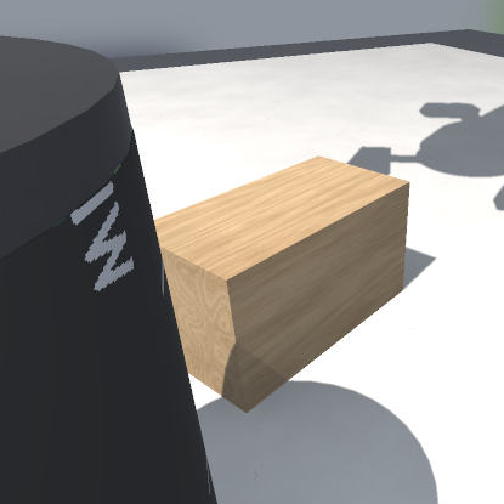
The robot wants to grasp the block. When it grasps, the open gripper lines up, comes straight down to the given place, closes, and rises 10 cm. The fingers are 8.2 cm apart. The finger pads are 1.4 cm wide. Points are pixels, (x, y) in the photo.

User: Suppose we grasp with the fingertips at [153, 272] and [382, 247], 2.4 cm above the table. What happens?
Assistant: A finger hits the block on the way in.
